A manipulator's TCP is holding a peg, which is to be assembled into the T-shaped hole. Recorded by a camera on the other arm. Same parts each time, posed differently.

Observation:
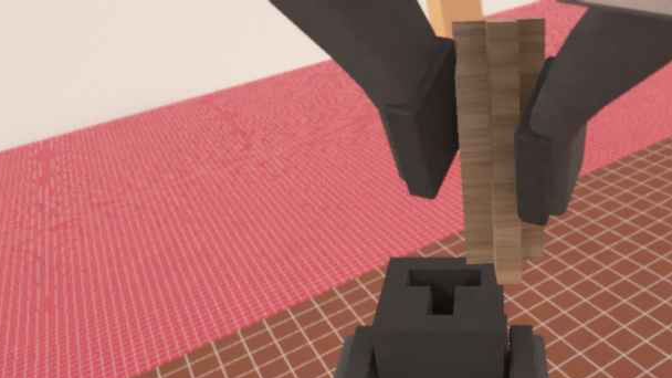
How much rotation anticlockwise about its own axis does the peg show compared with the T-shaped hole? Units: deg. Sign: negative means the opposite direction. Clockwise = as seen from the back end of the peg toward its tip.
4

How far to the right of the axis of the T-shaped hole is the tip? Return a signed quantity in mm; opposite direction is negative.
13

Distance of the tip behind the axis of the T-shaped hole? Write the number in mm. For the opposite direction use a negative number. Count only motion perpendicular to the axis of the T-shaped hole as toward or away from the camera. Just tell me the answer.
-7

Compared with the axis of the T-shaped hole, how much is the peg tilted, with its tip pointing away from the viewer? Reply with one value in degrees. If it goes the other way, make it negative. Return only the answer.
-10

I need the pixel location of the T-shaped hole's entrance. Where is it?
[442, 290]

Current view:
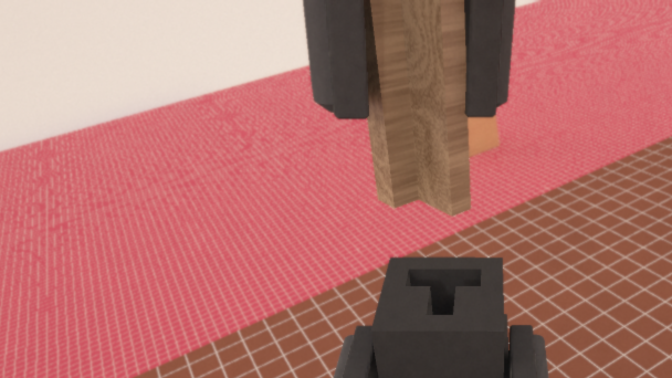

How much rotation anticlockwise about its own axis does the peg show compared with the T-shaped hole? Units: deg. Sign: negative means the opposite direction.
43

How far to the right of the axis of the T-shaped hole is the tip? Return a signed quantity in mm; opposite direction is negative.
0

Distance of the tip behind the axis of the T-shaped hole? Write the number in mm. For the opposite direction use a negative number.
-2

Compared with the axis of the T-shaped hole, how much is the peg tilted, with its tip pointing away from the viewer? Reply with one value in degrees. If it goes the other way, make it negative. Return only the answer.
-4

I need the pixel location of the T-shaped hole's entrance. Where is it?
[442, 290]

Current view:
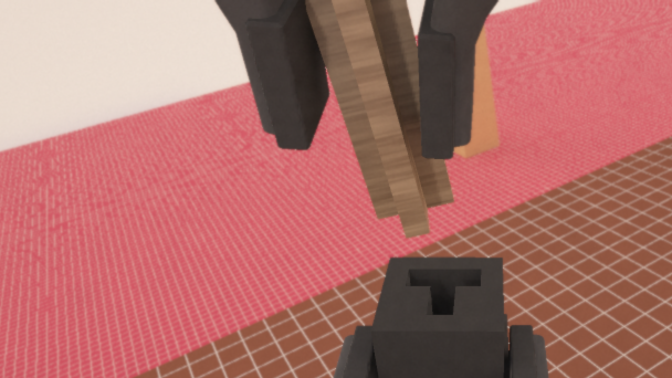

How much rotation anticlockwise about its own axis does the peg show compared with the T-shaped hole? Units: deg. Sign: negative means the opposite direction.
8

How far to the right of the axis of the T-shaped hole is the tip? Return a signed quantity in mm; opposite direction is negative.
-4

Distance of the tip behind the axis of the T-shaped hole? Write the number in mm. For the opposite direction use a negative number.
-1

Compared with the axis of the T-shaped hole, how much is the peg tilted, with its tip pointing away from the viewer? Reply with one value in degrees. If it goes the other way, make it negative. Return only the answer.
-2

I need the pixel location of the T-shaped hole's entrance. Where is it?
[442, 290]

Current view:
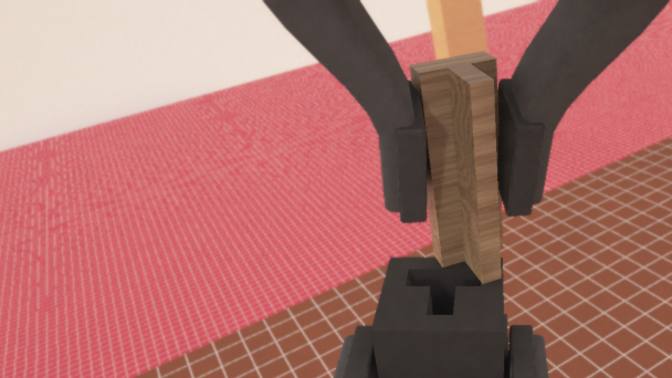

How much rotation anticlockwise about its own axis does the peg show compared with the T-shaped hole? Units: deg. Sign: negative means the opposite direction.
26

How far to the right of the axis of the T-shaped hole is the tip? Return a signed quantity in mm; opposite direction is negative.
8

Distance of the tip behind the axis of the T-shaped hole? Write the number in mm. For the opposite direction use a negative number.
10

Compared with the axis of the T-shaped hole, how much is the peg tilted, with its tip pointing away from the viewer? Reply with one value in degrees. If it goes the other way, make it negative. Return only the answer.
2

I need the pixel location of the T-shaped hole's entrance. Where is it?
[442, 290]
